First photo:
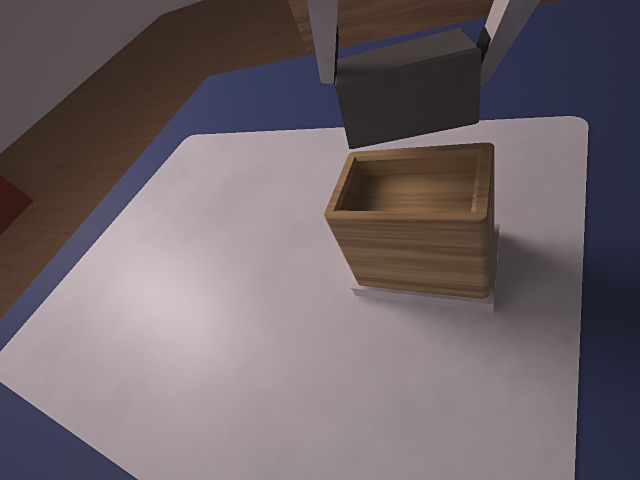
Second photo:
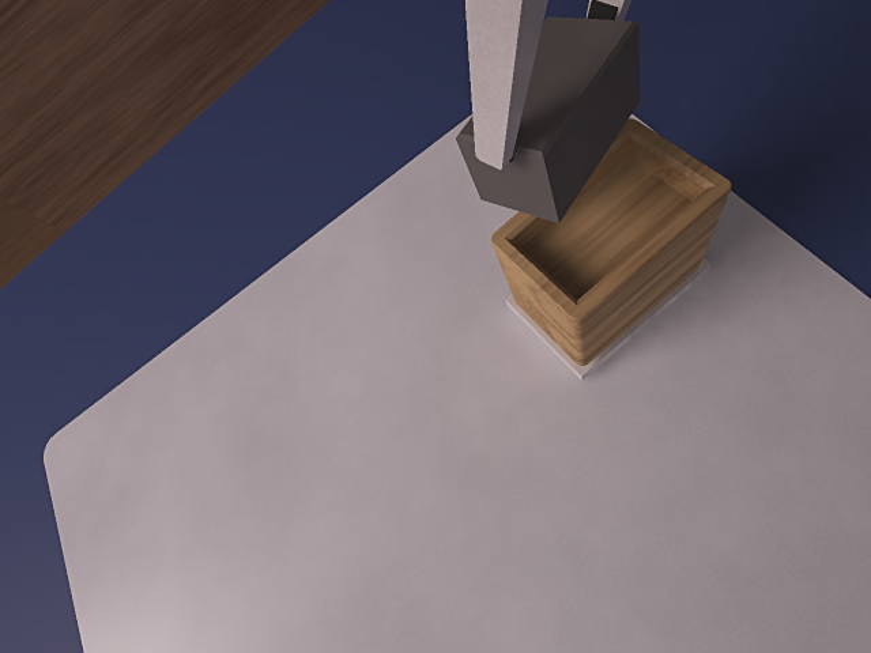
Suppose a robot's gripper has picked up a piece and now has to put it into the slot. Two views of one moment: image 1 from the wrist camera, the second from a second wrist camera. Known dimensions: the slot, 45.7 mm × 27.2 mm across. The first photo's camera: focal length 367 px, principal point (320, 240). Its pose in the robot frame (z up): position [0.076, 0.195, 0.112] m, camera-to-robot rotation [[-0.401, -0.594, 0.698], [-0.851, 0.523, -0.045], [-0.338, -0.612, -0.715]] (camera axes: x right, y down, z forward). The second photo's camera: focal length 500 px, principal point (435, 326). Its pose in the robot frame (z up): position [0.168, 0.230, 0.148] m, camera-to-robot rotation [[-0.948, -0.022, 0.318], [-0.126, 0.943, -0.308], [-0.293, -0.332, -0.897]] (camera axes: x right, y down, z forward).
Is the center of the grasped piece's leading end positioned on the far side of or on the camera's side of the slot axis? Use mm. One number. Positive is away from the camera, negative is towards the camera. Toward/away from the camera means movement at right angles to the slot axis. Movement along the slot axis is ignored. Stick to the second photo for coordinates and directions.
12
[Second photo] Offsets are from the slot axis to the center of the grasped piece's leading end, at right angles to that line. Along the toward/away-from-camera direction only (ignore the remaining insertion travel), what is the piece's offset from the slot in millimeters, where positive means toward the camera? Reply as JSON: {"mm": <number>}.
{"mm": -12}
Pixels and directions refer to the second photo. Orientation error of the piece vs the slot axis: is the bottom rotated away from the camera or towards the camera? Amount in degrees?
8° towards
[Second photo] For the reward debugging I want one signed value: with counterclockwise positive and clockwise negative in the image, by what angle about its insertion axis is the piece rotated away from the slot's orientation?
19°
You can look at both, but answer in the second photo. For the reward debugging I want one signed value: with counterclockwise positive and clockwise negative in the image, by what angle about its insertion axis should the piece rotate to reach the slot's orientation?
-19°
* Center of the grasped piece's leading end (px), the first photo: (407, 122)
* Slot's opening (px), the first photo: (406, 180)
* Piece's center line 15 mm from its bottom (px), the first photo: (403, 80)
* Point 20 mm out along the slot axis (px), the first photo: (395, 135)
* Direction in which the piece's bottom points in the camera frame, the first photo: [0.25, 0.73, 0.64]
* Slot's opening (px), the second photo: (604, 212)
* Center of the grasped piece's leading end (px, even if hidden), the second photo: (559, 153)
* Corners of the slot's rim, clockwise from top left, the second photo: (510, 237), (629, 134), (706, 186), (577, 298)
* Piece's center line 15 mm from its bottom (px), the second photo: (550, 108)
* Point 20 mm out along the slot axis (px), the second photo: (605, 168)
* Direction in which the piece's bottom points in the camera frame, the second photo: [0.35, 0.46, 0.82]
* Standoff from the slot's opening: 13 mm
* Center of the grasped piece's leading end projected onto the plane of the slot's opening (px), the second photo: (563, 182)
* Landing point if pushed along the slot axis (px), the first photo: (413, 150)
